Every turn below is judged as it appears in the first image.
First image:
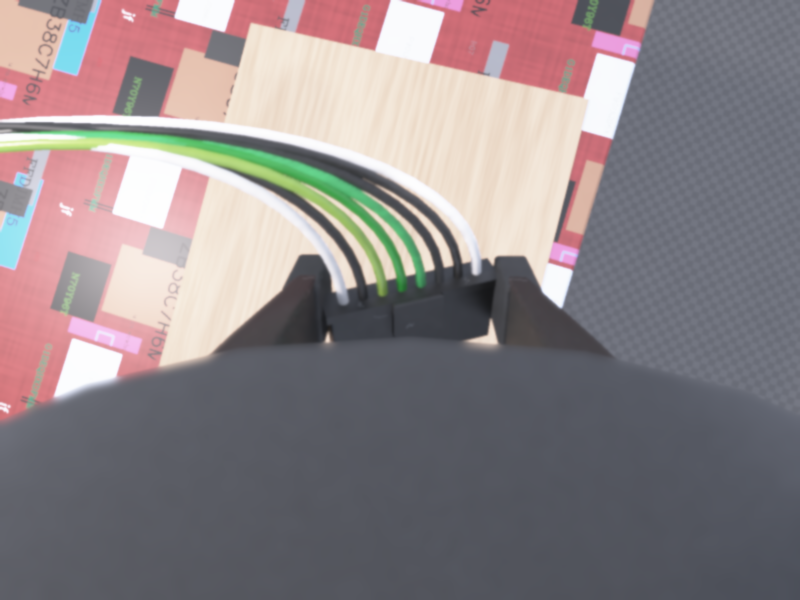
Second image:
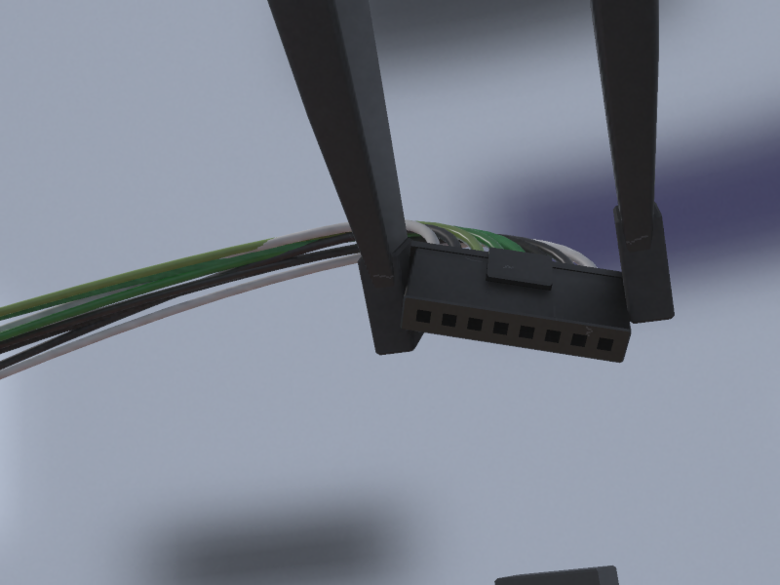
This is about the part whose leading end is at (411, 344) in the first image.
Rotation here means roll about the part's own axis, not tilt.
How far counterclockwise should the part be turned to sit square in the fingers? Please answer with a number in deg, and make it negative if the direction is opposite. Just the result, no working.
-19
